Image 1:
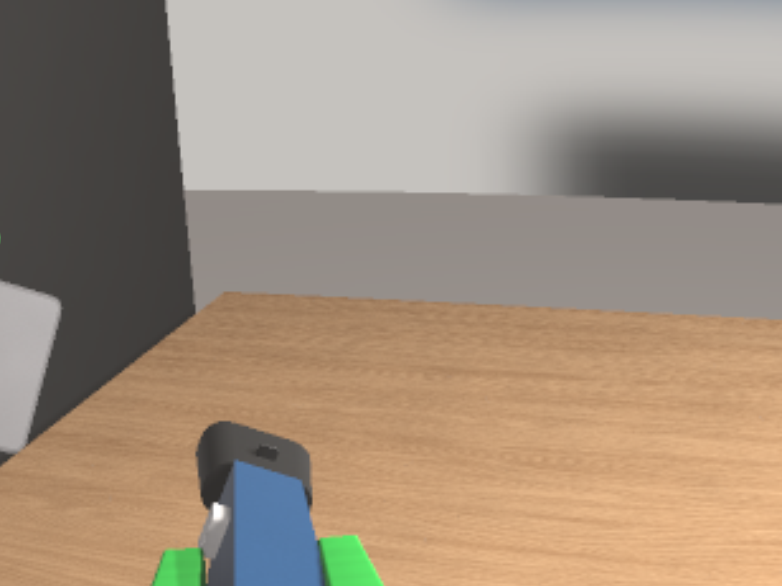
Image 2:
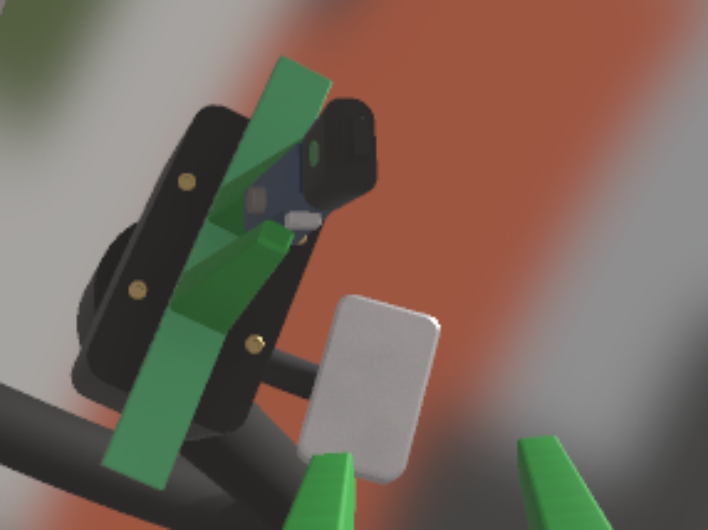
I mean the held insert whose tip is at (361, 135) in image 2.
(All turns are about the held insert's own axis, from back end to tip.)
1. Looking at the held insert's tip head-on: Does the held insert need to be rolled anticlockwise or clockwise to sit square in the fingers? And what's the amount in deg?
24 degrees clockwise

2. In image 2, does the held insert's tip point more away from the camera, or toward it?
toward
